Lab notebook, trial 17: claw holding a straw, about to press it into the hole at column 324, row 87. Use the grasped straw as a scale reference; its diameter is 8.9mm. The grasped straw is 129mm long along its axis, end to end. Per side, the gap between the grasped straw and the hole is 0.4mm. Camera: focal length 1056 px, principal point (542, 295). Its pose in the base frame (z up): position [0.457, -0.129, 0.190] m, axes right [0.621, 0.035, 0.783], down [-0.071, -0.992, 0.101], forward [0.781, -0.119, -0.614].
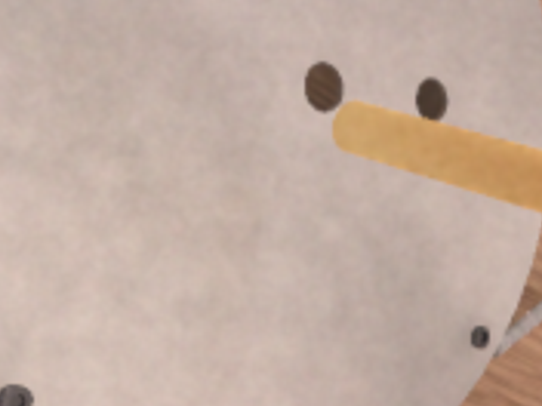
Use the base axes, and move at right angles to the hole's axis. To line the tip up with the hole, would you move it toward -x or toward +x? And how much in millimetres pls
13.1 mm +x

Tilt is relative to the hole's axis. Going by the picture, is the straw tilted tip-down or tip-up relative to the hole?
tip-up

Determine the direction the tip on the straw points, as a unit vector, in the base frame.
[0.01, 0.19, -0.98]

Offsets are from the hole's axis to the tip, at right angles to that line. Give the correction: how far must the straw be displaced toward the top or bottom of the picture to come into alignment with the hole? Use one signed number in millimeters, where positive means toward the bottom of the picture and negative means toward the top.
-7.0 mm

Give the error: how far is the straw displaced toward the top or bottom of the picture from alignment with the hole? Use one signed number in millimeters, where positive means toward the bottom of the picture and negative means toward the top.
+7.0 mm

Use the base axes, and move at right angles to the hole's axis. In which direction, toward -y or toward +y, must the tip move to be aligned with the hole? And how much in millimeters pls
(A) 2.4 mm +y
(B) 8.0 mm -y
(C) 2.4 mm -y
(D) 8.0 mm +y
D

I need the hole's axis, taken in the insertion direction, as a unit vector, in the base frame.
[0.00, 0.00, -1.00]

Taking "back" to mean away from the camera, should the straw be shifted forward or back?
back

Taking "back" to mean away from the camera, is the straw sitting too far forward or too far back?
too far forward

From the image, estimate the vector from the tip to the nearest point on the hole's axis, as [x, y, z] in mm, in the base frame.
[13.1, 8.0, 0.0]
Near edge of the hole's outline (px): (304, 87)
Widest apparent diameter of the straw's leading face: 53 px
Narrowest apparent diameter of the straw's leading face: 40 px
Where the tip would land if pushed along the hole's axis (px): (267, 126)
